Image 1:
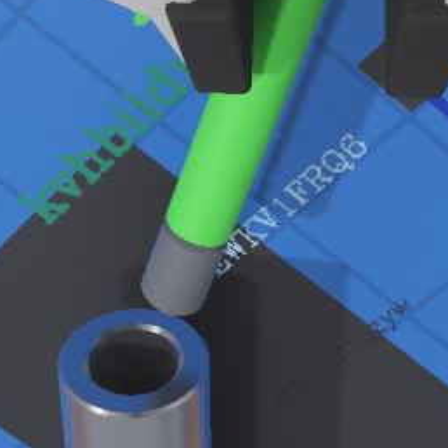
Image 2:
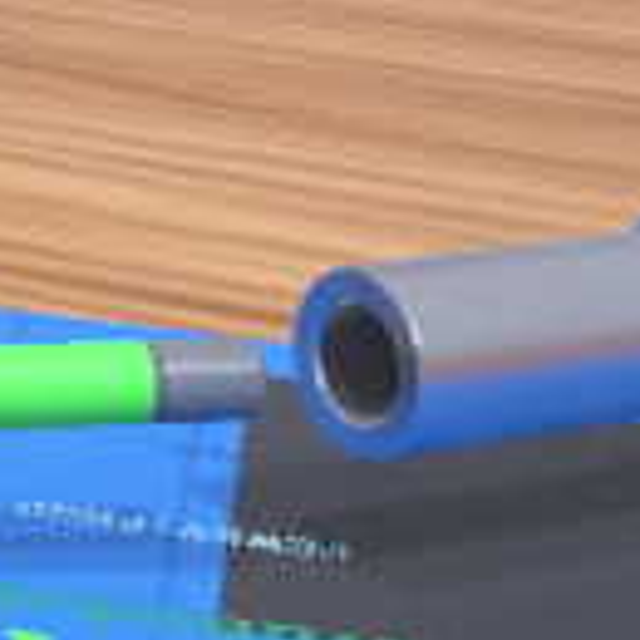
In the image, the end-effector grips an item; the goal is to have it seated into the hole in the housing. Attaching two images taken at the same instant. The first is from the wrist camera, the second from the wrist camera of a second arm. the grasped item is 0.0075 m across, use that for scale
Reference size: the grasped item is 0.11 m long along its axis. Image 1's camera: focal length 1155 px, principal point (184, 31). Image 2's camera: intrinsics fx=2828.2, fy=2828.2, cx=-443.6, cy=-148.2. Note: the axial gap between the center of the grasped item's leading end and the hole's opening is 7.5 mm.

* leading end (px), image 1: (169, 298)
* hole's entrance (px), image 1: (133, 358)
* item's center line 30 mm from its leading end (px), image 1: (253, 81)
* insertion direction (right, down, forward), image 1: [0.02, 0.89, 0.46]
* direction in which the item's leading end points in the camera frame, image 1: [-0.29, 0.85, 0.45]
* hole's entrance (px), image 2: (354, 362)
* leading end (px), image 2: (258, 378)
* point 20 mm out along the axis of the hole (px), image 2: (178, 386)
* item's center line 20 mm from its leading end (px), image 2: (47, 386)
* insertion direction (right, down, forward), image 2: [0.90, -0.03, 0.43]
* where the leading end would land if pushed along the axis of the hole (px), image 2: (321, 370)
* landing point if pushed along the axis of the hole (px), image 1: (171, 347)
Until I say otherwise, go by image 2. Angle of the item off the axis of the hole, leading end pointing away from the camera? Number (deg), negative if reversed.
-17
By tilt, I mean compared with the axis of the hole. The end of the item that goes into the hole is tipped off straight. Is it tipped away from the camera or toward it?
toward
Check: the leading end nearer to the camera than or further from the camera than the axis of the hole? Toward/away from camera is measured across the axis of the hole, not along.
further
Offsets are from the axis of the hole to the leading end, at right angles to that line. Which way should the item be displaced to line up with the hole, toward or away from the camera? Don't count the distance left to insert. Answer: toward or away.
toward
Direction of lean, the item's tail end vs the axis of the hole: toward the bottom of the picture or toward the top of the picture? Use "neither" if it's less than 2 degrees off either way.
up
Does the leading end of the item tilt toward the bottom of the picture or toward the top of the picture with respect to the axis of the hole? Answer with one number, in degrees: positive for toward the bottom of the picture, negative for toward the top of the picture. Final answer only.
+5
